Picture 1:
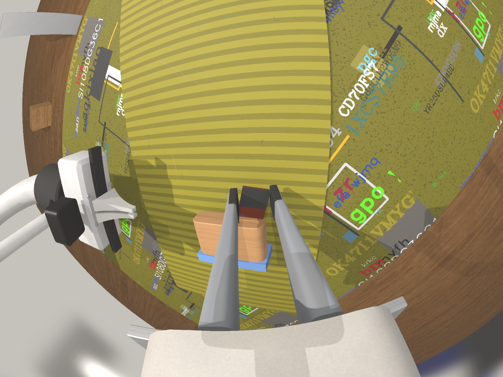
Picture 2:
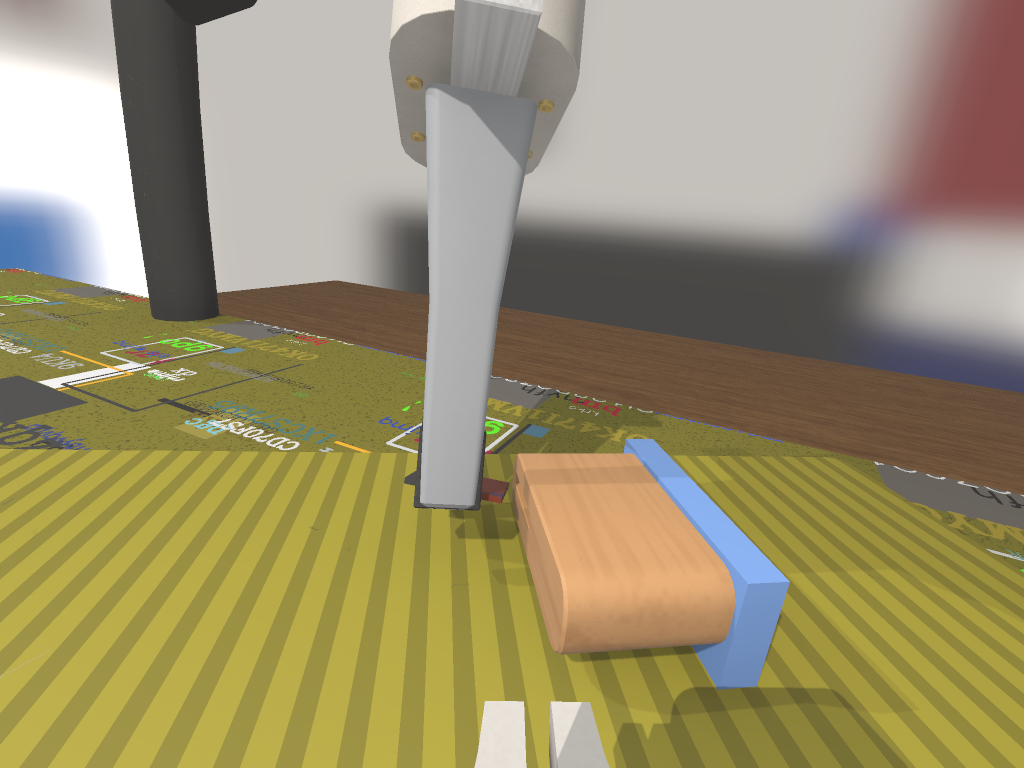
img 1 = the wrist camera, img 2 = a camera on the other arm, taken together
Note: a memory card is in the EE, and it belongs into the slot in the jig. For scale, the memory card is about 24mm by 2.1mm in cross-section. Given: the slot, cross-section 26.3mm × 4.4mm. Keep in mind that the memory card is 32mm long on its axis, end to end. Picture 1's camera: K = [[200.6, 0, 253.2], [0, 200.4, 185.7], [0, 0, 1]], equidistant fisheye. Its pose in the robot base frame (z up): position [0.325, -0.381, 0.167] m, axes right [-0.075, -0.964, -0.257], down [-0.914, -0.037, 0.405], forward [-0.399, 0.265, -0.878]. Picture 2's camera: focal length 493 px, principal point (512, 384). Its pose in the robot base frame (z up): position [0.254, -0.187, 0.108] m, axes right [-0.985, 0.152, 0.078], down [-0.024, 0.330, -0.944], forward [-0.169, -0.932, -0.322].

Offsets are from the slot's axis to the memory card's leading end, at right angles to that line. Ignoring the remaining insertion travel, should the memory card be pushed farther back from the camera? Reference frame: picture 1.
Yes.
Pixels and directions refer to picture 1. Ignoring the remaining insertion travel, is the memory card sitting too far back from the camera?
No.
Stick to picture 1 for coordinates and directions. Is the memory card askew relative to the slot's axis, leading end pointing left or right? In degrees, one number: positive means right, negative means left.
-14
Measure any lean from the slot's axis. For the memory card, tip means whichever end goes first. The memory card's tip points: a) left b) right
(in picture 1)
a
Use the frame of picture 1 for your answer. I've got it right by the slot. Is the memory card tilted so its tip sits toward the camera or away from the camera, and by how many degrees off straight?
Tip away from the camera, 10°
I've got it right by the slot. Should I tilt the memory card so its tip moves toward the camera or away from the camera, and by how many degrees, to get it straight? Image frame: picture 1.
Tip toward the camera, 10°
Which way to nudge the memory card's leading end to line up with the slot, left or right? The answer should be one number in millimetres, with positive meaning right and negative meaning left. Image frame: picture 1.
-5.1
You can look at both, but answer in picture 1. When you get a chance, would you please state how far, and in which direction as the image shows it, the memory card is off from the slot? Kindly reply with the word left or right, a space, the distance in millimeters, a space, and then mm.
right 5.1 mm
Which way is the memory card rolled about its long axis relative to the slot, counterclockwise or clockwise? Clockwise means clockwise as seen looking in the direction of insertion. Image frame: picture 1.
Counterclockwise
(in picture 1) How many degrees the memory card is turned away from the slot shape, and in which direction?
18° counterclockwise
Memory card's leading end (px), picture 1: (250, 217)
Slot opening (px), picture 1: (245, 221)
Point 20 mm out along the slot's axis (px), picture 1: (243, 202)
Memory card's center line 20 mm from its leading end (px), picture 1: (254, 199)
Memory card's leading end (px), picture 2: (505, 492)
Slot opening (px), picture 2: (521, 498)
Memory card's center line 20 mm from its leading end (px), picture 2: (448, 480)
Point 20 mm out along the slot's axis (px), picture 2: (461, 499)
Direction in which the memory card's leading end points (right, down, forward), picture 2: [0.98, 0.18, -0.08]
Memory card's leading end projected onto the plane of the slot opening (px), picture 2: (519, 492)
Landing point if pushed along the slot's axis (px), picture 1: (250, 221)
